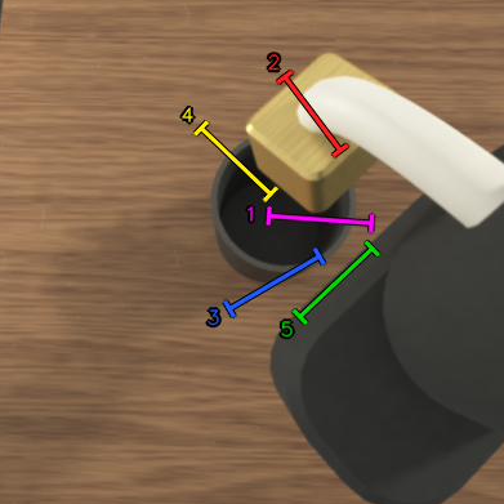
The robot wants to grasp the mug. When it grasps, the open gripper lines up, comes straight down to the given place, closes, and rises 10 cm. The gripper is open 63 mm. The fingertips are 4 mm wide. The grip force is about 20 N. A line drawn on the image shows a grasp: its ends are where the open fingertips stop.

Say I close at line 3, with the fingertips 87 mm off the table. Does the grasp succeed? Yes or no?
No
